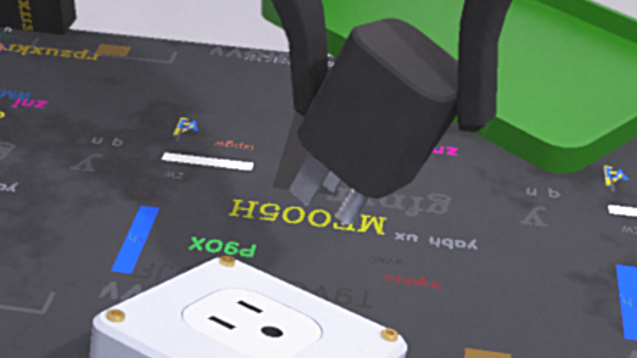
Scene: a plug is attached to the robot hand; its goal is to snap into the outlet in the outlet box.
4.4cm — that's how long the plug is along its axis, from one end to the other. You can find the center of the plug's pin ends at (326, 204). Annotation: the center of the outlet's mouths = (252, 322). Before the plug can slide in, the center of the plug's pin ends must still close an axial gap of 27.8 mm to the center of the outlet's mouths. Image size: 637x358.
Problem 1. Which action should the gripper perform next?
Swing the plug's rear end 16 deg to the left and 11 deg away from the viewer, pivoting on its tip. Shift the plug 12 mm to the left and 18 mm toward the viewer. Then push it straight in.

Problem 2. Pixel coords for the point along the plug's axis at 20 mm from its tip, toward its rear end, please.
(364, 141)

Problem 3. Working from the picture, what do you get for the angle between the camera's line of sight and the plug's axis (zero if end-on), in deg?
60

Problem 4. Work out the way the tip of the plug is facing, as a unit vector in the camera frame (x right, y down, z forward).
[-0.42, 0.62, 0.66]

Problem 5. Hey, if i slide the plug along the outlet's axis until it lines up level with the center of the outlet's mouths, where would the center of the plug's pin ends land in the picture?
(305, 301)
